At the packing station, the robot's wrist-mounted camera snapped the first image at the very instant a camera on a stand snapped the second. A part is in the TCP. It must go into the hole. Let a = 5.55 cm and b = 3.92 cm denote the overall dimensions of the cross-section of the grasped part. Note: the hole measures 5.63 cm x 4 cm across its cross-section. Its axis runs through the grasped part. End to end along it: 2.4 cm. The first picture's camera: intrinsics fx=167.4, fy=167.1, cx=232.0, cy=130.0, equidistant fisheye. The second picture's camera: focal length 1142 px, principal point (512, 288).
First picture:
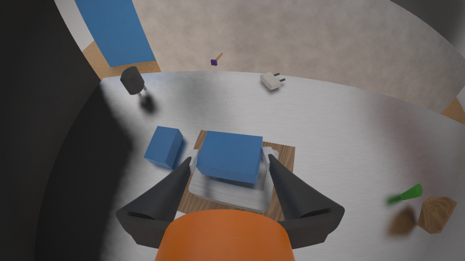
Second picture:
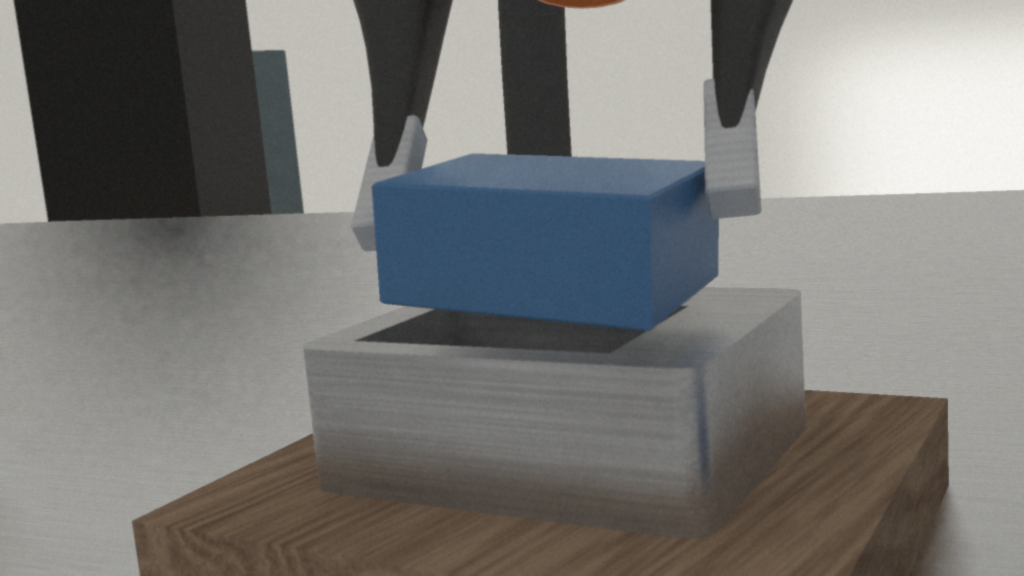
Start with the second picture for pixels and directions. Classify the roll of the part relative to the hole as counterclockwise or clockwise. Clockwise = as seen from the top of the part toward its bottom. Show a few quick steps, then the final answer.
Across its bottom, its midline runs from (434, 280) to (684, 302)
Matched to the hole, that would run from (436, 279) to (683, 304)
So it's rolled about 2° counterclockwise
=> counterclockwise

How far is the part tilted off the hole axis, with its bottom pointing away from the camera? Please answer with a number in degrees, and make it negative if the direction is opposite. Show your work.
Bottom at (552, 291)
20 mm back along its center line: (549, 191)
If it were straight, that would be at (544, 190)
The difference has a component of 0.8 px closer to the camera
At about 0.51 px/mm, that's 0.8 / 0.51 = 1.6 mm
Its top leans asin(1.6 / 20) = 5° that way, so its bottom points farther from the camera
=> 5

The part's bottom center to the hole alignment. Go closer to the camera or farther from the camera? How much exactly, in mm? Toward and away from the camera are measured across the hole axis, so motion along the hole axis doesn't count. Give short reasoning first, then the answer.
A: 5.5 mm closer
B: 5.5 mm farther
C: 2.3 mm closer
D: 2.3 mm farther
The second picture: bottom at (552, 291), hole at (523, 323)
The first picture: bottom at (232, 161), hole at (240, 167)
Let g be the gap along the axis, d the offset away from the second picture's camera, and s the offset to the right in the second picture
s ≈ 6.3 mm
In the second picture it looks 5.9 mm out along the axis: 0.98 g + 0.21 d = 5.9
In the first picture it looks 6.6 mm out along the axis: 0.34 g - 0.93 d - 0.15 s = 6.6
Solving: g = 7.2 mm, d = -5.5 mm
=> B

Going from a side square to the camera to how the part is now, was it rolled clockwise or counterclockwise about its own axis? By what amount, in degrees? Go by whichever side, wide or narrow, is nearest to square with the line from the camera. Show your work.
Across its bottom, its midline runs from (434, 280) to (684, 302)
Square to the camera, that would run from (415, 295) to (690, 286)
So it's rolled about 25° clockwise
=> 25° clockwise

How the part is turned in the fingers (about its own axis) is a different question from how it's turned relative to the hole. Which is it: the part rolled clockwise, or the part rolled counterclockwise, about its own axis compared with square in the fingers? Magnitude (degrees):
14° clockwise

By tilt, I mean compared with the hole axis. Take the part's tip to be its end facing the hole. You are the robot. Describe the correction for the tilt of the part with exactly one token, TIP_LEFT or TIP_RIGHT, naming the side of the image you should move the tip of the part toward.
TIP_RIGHT

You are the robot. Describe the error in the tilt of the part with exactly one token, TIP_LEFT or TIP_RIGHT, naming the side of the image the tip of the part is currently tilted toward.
TIP_LEFT

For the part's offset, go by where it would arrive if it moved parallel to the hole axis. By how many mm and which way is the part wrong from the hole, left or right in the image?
6.3 mm right

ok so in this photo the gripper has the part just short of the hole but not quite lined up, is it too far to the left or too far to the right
too far to the right

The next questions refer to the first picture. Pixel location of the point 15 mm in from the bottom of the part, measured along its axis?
(230, 155)

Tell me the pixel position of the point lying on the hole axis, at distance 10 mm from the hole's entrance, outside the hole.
(240, 164)

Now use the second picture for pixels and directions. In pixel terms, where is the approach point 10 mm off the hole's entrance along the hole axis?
(519, 274)

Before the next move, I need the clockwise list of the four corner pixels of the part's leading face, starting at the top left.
(384, 303), (477, 259), (714, 278), (649, 331)

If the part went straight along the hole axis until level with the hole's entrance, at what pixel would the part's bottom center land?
(555, 326)

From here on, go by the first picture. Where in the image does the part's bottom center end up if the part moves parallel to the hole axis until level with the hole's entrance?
(233, 164)

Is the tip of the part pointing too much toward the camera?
Yes
